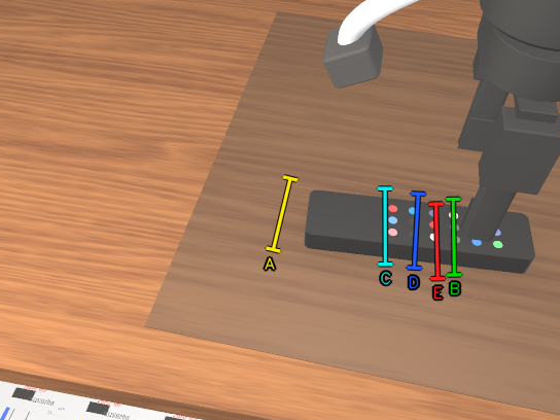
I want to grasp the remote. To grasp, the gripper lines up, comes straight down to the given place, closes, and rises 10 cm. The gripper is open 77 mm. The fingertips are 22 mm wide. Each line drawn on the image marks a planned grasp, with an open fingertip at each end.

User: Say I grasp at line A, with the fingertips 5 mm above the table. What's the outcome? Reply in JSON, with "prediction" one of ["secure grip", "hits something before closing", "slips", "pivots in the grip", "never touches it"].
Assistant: {"prediction": "never touches it"}
